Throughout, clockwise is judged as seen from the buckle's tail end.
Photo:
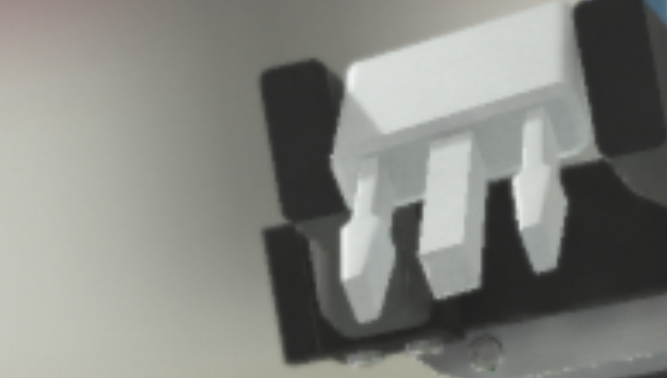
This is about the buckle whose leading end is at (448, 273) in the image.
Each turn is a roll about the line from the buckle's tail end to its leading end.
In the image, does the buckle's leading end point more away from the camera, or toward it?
Toward
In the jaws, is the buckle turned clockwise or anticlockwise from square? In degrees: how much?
Clockwise, 5.2 deg
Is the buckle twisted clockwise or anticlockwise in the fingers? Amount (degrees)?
Clockwise, 5.2 deg
